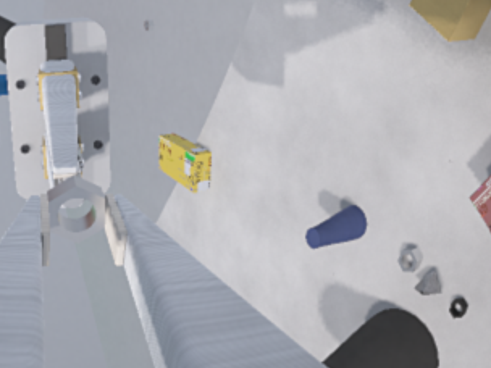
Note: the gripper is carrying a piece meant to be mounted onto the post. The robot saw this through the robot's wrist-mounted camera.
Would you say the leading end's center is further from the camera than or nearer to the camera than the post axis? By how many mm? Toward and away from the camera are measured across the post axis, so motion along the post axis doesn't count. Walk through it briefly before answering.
Leading end at [74, 202], post at [72, 197]
Gap along the axis ≈ 26.9 mm
Pushed straight on, it lands at [69, 163]
Its miss has a component of 34.1 px nearer to the camera
Scale that way ≈ 3.08 px/mm
Offset = 34.1 / 3.08 = 11.1 mm
=> 11.1 mm nearer
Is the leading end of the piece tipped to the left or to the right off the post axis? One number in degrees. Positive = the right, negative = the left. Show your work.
Leading end at [74, 202]
10 mm back along its center line: [78, 222]
If it were straight, that would be at [76, 222]
The difference has a component of 1.6 px to the right
At about 4.6 px/mm, that's 1.6 / 4.6 = 0.3 mm
Its rear end leans asin(0.3 / 10) = 2° that way, so its leading end points to the left
=> -2
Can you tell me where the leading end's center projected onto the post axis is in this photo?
[76, 242]
